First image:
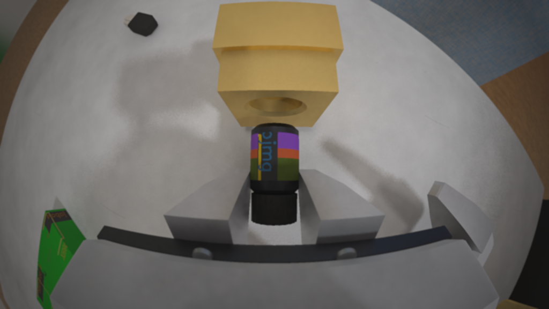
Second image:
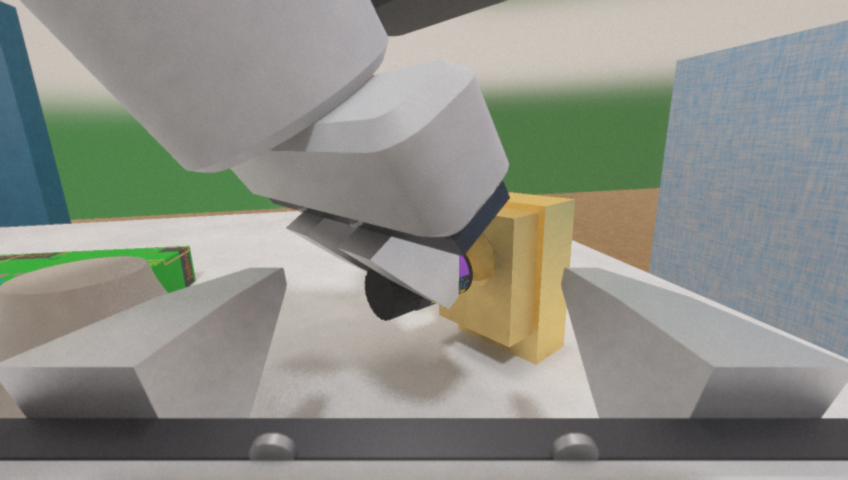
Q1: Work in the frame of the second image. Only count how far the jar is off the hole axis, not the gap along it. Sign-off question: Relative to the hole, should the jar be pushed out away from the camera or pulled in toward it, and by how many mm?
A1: In toward the camera, 1.7 mm

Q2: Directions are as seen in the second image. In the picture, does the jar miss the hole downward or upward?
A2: It misses downward in the picture.

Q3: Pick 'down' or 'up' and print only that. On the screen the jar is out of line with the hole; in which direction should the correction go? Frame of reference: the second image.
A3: up
